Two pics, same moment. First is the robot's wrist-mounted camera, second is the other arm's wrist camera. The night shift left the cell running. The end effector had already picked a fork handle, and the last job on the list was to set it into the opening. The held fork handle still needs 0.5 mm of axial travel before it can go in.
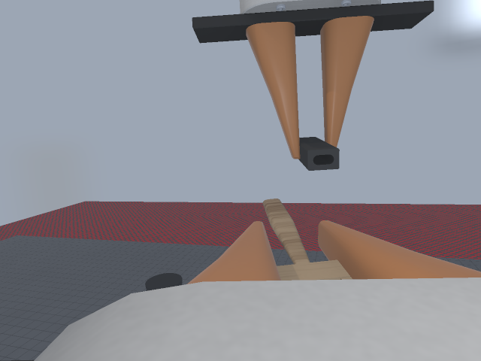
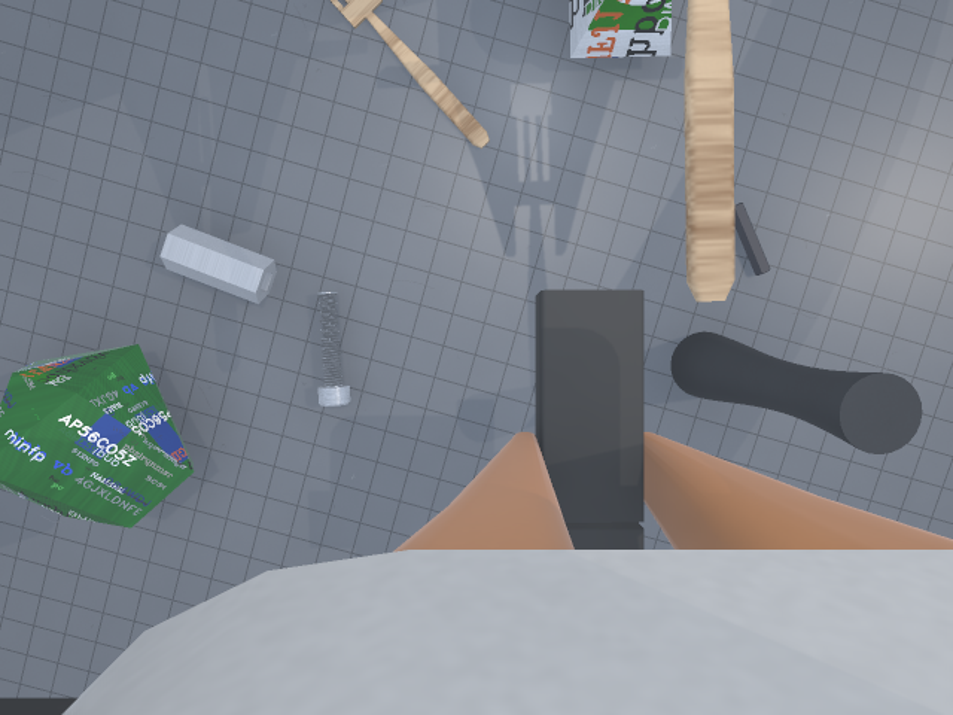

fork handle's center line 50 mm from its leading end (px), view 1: (285, 229)
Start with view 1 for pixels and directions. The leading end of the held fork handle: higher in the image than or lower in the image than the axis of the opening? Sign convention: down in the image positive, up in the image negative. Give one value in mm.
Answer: +22.0
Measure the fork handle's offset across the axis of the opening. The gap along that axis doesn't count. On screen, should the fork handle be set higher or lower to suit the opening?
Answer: higher
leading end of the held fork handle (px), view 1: (270, 201)
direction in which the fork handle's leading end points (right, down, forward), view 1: [-0.01, -0.15, 0.99]
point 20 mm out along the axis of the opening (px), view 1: (333, 167)
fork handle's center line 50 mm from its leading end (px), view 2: (708, 34)
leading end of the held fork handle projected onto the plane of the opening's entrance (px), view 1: (270, 200)
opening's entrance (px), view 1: (323, 159)
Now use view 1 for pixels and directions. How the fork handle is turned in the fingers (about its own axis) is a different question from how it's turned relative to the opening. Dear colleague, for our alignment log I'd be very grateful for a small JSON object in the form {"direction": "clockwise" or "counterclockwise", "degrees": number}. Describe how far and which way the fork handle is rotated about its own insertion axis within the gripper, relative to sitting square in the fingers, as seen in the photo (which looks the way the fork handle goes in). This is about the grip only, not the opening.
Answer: {"direction": "counterclockwise", "degrees": 5}
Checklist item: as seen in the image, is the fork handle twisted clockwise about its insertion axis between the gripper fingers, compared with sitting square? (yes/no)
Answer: No
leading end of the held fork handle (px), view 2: (710, 301)
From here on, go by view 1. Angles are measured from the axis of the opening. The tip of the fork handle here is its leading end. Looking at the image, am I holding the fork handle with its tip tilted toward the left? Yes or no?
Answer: Yes
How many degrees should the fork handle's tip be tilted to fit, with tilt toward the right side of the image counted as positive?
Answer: 2°
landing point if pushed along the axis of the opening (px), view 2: (710, 303)
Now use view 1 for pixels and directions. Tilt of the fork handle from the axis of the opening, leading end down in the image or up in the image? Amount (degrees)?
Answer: down, 5 degrees
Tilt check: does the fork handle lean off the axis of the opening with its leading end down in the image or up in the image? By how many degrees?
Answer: down, 5 degrees
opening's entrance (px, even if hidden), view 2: (587, 293)
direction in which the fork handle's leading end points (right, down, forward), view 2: [0.04, 1.00, 0.09]
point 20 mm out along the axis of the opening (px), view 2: (586, 170)
